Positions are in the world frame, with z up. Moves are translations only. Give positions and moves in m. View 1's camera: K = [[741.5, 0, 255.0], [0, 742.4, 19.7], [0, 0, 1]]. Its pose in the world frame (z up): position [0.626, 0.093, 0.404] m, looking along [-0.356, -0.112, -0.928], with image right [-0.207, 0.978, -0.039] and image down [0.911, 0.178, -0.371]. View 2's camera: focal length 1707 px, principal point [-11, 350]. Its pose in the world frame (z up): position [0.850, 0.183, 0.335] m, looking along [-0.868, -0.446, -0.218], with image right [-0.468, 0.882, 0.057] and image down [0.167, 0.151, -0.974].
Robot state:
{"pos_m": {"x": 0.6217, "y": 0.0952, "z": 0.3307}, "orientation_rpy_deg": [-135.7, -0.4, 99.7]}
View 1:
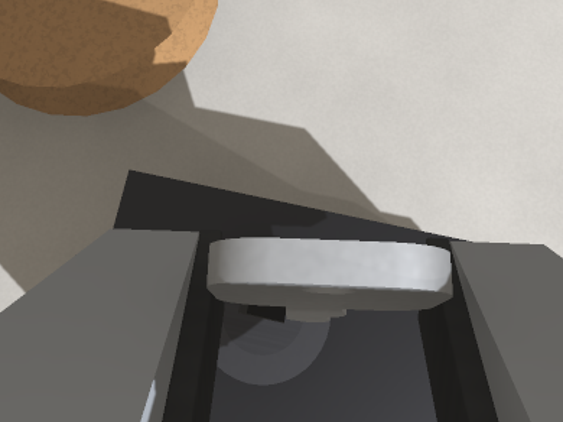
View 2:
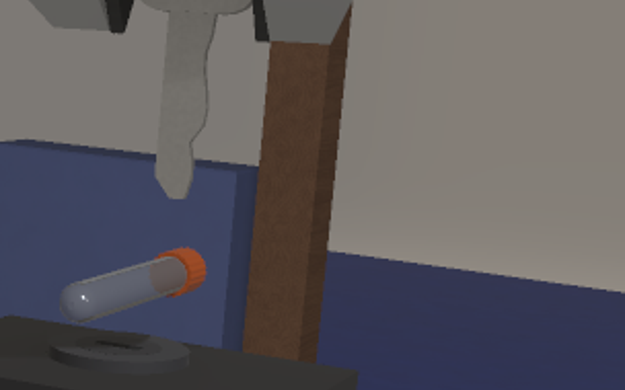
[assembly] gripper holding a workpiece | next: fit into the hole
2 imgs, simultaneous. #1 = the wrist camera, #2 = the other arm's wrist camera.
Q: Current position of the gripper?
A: {"x": 0.6217, "y": 0.0952, "z": 0.3307}
